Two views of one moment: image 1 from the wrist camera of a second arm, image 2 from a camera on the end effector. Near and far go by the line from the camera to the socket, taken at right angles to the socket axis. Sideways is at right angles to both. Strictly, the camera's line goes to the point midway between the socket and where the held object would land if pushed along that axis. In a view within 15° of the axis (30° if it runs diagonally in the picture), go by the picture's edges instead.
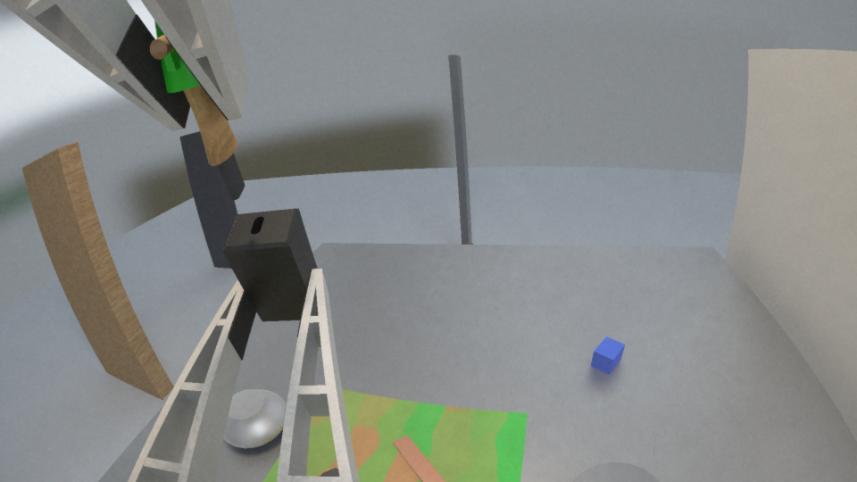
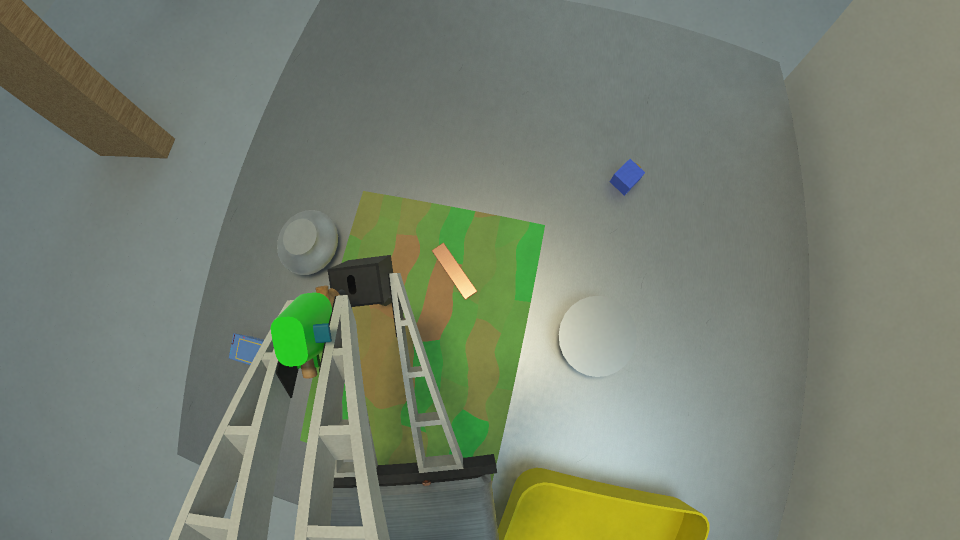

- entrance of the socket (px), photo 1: (257, 225)
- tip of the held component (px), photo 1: (238, 192)
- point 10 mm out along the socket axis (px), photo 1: (248, 203)
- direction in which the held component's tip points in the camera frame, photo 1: [0.02, 0.71, 0.70]
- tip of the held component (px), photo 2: (343, 299)
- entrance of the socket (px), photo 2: (351, 284)
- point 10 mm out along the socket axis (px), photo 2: (346, 288)
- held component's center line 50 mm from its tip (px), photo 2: (305, 328)
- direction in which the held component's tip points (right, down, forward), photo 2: [-0.06, -0.13, 0.99]
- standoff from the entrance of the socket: 17.7 mm
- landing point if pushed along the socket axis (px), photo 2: (352, 292)
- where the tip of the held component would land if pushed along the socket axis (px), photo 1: (254, 232)

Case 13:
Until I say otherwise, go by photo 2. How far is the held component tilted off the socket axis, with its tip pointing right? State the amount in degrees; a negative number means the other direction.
0

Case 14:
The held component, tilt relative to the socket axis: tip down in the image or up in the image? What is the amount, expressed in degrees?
0°

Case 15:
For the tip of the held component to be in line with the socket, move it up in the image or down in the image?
up

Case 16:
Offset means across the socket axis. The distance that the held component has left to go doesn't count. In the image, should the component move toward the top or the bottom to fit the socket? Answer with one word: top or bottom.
top
